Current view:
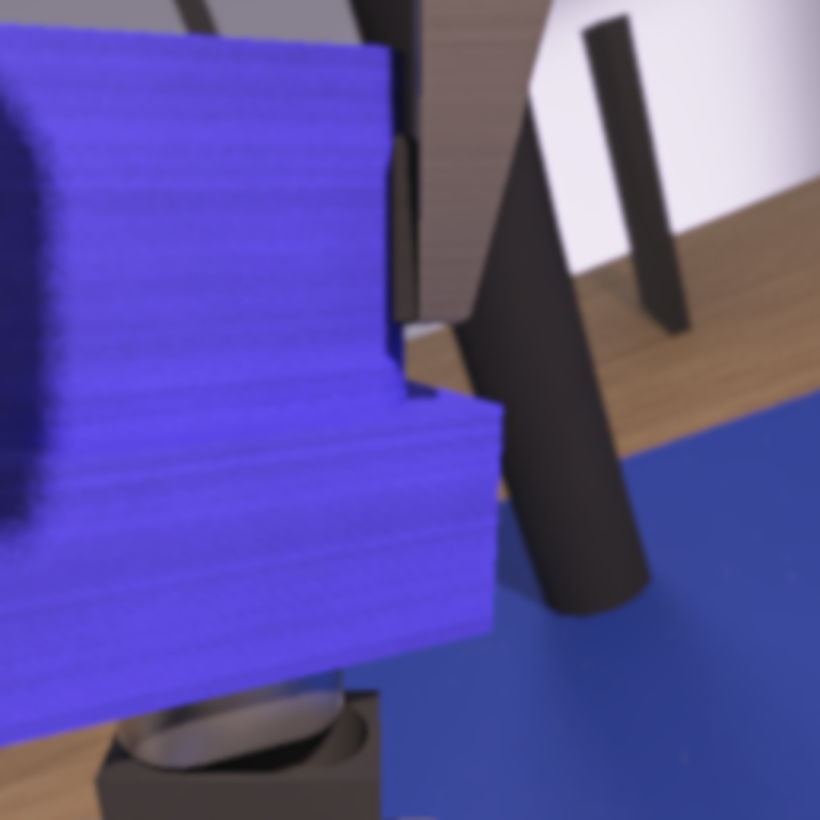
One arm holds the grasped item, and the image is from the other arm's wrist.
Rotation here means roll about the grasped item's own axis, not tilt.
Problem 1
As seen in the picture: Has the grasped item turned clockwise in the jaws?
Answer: no

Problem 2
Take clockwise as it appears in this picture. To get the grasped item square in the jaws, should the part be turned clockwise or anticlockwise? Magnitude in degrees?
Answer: clockwise, 27°

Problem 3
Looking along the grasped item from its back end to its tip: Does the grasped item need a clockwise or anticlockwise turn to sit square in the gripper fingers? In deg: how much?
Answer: clockwise, 27°

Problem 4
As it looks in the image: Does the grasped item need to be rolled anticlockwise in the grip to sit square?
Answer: no
